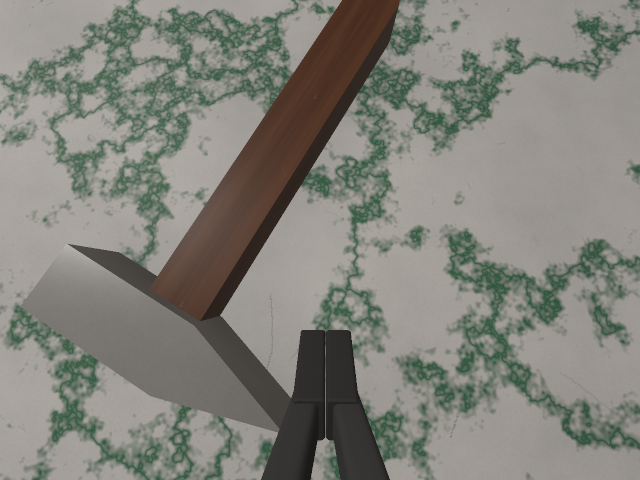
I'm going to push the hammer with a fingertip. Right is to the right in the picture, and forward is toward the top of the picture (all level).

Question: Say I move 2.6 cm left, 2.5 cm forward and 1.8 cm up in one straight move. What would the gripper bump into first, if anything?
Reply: Nothing

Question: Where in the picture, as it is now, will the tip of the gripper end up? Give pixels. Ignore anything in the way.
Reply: [247, 279]

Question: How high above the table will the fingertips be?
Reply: 3.3 cm

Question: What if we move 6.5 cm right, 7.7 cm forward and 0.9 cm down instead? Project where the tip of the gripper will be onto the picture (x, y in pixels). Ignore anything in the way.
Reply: [469, 164]

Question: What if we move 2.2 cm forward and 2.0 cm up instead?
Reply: [325, 289]

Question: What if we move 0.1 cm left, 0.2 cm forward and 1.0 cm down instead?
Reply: [323, 338]
